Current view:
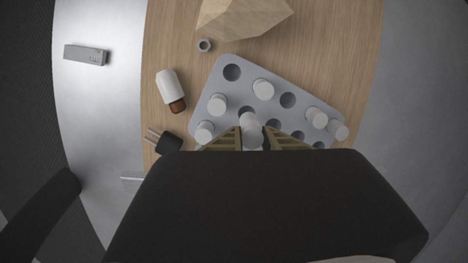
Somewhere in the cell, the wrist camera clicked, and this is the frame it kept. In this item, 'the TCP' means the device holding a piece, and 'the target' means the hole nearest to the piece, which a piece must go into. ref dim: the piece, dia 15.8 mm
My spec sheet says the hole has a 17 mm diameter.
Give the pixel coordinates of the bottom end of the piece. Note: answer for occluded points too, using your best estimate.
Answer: (248, 119)

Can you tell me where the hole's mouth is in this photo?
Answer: (246, 113)

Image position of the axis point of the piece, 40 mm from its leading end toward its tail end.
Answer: (252, 139)

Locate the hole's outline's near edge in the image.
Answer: (244, 105)

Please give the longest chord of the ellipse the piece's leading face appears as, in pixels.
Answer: 16 px

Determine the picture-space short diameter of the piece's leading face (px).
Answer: 15 px

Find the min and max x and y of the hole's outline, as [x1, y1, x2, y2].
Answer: [238, 105, 255, 122]

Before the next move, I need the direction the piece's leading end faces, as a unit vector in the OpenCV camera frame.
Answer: [0.01, -0.38, 0.92]

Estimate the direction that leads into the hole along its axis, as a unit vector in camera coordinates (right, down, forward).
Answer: [0.00, -0.38, 0.92]

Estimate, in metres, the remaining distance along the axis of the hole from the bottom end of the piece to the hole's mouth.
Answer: Hard to tell at this size: about 0.0060 to 0.0270 m. A closer look would settle it.

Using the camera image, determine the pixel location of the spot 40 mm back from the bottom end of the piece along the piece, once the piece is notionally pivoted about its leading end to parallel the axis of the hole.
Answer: (252, 139)

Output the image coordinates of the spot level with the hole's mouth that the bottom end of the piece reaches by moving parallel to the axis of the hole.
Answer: (247, 114)

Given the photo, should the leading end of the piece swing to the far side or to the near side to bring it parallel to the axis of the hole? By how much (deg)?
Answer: 0°

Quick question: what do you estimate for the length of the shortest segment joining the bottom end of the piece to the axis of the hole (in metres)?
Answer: 0.0004 m
